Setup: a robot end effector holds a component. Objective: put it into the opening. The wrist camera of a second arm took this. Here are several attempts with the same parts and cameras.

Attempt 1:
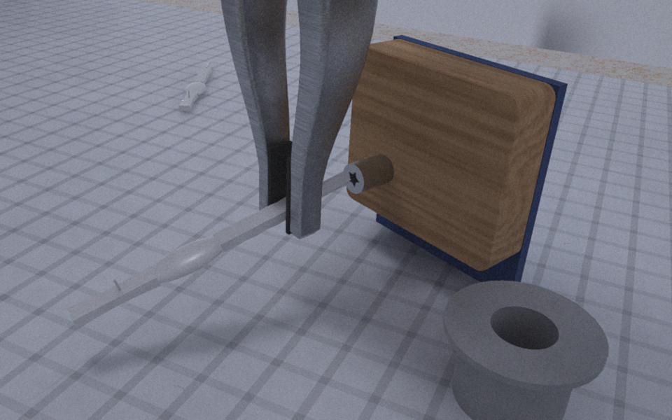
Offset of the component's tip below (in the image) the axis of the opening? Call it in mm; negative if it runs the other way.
-1

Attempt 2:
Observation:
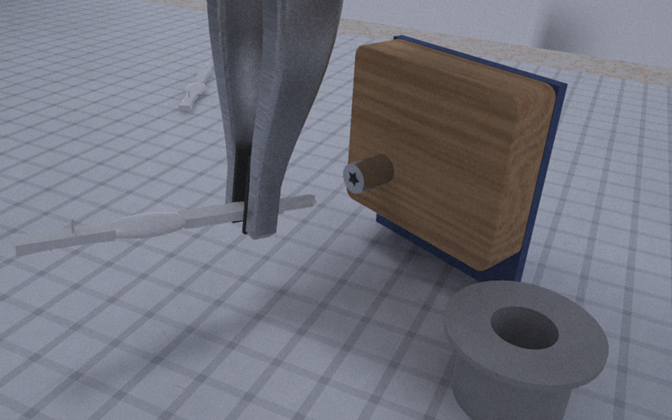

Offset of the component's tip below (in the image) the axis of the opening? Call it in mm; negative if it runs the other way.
+2

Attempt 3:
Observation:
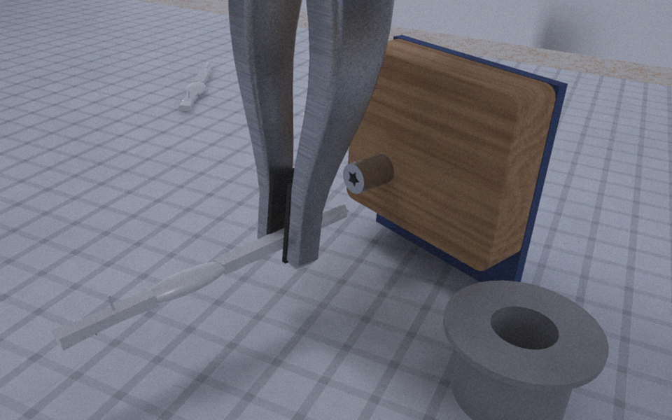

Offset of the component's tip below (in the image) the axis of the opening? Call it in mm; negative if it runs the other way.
+9

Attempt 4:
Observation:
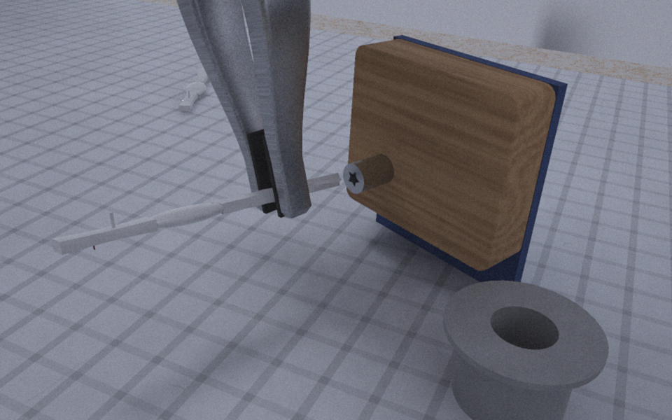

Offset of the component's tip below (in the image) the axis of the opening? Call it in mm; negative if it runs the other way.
-2

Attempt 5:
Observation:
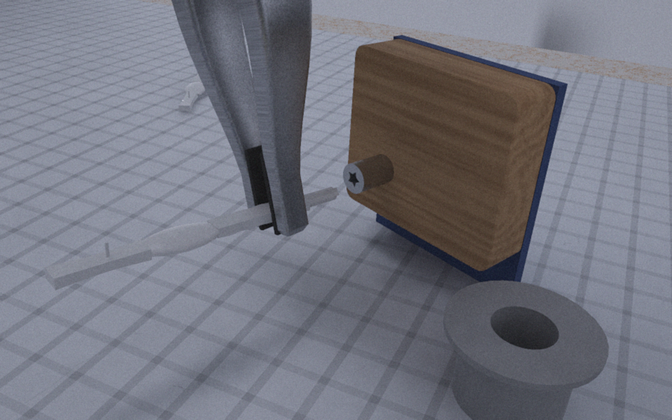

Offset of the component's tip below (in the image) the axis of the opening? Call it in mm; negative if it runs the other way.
+2

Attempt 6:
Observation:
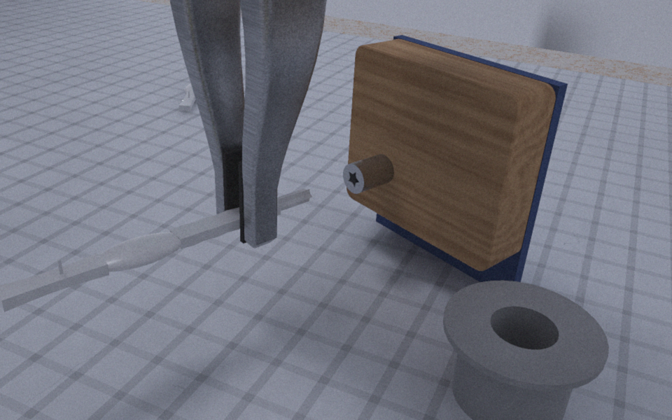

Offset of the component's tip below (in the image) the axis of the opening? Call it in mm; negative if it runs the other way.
0

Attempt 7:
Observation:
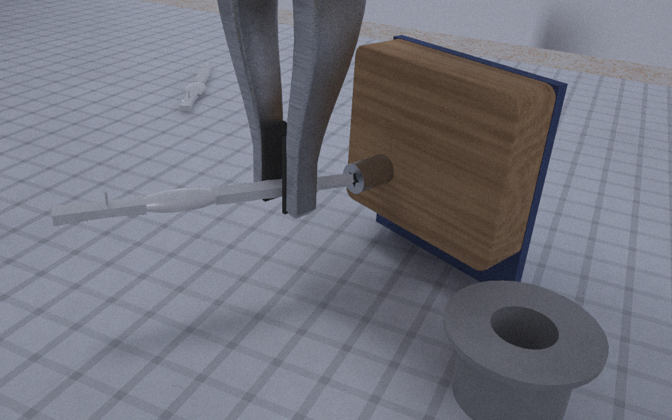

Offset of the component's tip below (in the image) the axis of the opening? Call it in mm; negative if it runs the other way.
0
